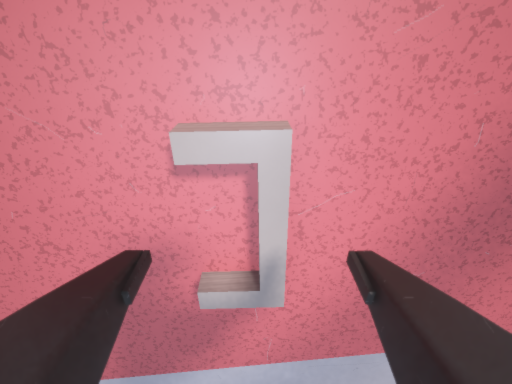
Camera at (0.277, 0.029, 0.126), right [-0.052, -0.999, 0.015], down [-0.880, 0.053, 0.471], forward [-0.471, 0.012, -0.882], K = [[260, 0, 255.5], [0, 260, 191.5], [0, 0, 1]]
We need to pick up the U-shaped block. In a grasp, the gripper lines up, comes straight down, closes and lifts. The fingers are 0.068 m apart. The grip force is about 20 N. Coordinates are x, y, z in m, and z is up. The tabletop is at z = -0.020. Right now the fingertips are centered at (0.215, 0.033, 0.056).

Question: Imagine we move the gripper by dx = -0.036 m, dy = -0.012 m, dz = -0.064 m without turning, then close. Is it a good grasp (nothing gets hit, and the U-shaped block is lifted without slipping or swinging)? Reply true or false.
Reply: true

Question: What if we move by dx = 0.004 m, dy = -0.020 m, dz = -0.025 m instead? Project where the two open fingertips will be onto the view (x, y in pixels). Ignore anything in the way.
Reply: (216, 204) and (374, 205)

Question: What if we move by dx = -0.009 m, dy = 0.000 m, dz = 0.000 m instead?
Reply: (157, 275) and (343, 275)
